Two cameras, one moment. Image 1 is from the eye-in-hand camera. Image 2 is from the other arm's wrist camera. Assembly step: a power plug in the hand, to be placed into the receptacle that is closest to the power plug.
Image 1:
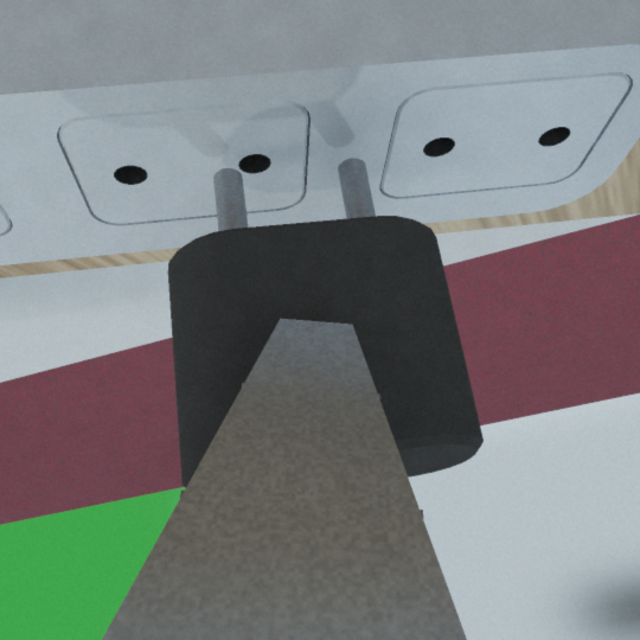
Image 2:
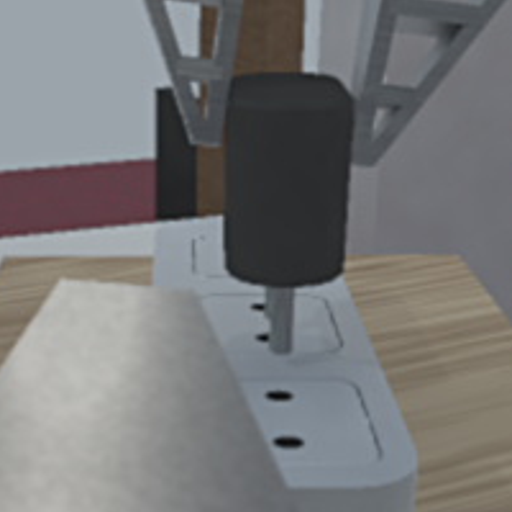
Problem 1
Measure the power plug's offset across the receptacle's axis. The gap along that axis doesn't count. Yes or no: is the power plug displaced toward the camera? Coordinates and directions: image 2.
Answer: Yes
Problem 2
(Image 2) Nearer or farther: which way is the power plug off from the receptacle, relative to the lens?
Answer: Nearer
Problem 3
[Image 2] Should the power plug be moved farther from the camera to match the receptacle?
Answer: Yes
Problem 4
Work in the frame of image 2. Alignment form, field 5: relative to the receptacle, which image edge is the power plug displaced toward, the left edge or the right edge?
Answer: Right edge
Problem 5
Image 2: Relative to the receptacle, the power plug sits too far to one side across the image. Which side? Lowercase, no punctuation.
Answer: right
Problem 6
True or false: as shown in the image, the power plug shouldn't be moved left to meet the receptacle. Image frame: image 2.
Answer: False
